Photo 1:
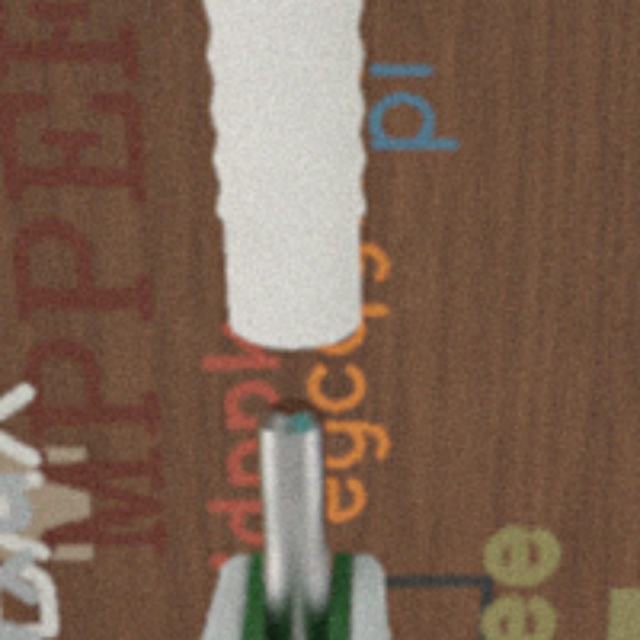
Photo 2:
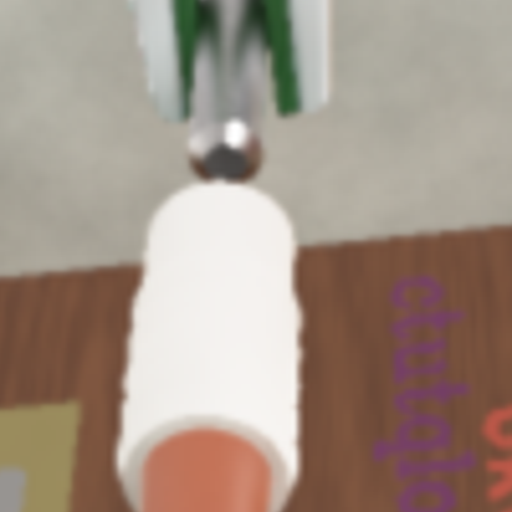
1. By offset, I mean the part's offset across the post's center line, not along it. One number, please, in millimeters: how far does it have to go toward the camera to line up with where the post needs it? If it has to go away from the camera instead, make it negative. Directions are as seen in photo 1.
+3.0 mm
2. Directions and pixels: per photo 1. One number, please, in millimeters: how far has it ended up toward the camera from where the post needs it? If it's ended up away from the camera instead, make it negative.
-3.0 mm
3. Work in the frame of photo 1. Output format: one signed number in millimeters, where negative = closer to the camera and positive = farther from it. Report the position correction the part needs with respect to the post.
-3.0
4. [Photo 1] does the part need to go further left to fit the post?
yes
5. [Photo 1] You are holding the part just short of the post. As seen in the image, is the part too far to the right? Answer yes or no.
Yes
